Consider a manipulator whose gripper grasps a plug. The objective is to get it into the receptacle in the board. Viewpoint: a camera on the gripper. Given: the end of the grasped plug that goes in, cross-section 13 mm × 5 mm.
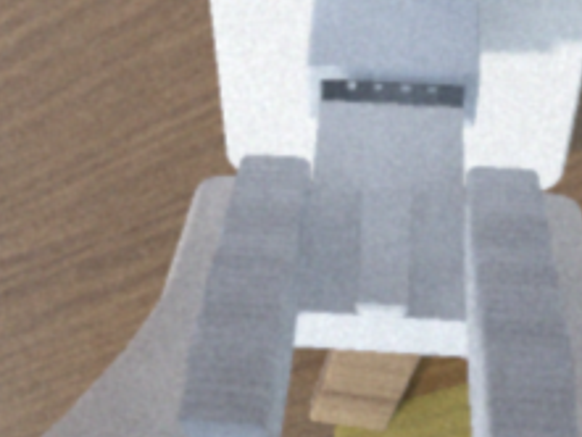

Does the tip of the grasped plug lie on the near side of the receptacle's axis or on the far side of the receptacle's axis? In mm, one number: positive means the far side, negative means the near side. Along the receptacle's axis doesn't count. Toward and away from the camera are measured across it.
0.0
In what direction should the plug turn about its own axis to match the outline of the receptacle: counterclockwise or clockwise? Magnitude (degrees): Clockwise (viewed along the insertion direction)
0°
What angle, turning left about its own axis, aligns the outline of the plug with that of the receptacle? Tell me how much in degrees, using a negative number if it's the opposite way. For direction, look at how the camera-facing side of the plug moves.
0
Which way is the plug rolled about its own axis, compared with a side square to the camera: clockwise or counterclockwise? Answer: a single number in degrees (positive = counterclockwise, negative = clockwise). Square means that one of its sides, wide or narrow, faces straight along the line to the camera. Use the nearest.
0
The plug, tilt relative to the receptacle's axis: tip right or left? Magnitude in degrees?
0°
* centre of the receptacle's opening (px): (391, 100)
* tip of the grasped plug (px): (390, 119)
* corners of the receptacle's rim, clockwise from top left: (319, 78), (465, 85), (461, 121), (320, 114)
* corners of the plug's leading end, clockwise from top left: (319, 98), (463, 105), (460, 139), (320, 132)
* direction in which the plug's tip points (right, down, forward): [0.07, -0.72, 0.69]
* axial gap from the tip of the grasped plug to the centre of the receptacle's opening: 2.2 mm
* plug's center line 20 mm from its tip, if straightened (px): (381, 317)
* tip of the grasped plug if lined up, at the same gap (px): (390, 119)
